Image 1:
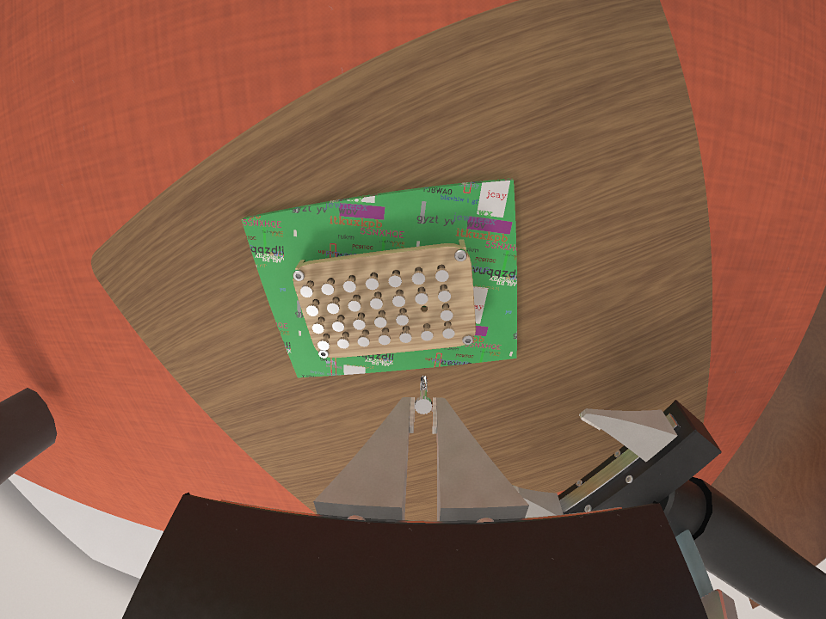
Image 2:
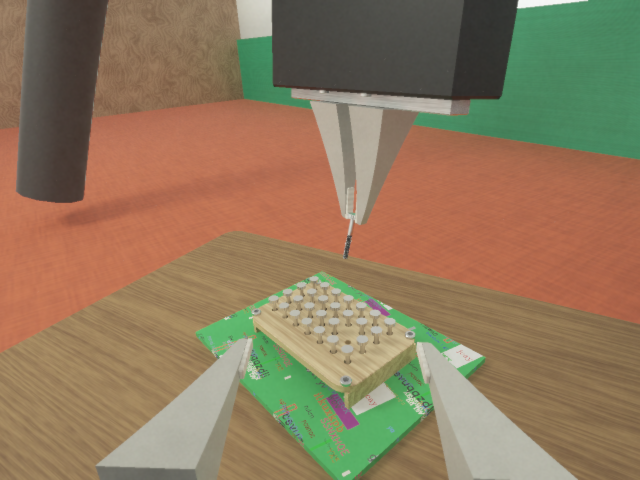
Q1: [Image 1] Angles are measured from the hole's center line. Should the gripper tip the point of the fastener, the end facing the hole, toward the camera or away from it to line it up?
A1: Toward the camera
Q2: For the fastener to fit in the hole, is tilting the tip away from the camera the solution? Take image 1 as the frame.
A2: No
